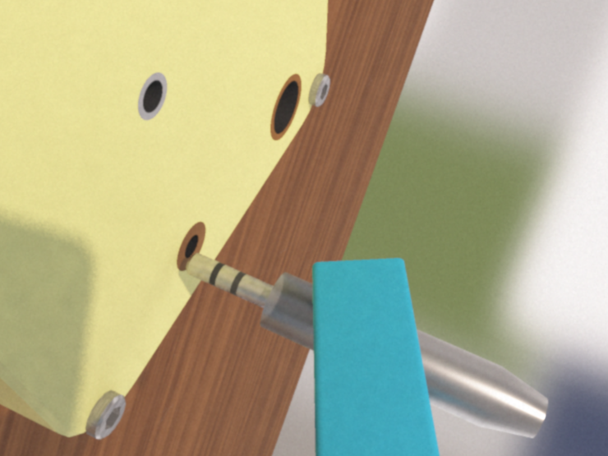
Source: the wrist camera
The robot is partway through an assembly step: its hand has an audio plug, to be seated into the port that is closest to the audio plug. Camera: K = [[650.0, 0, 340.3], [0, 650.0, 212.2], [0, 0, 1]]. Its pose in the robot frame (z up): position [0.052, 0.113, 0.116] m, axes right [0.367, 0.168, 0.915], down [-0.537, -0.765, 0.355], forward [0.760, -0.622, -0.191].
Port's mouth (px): x=191, y=246
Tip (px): x=190, y=262
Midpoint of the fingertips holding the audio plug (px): x=359, y=326
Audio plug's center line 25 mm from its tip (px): x=343, y=330
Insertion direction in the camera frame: [-0.92, -0.36, 0.19]
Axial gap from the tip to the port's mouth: 1.9 mm
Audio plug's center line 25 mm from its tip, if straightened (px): x=343, y=327
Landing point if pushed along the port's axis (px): x=179, y=257

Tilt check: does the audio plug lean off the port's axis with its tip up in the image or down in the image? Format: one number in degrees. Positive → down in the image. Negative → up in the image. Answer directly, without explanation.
-1

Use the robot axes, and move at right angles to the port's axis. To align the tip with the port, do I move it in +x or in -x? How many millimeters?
3.3 mm +x

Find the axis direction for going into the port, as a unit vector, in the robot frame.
[0.00, 0.00, -1.00]

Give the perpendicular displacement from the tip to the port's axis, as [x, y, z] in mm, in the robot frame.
[3.3, -0.3, 0.0]

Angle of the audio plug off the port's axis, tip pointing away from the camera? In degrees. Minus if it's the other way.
-1

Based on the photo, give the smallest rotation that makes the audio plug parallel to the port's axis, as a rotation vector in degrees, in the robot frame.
[-2, 0, 0]

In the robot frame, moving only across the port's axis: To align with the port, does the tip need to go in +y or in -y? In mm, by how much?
0.3 mm -y

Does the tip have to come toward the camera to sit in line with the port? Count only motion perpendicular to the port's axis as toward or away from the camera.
No

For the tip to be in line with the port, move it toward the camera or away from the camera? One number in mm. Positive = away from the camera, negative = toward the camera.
2.4
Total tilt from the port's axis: 2°
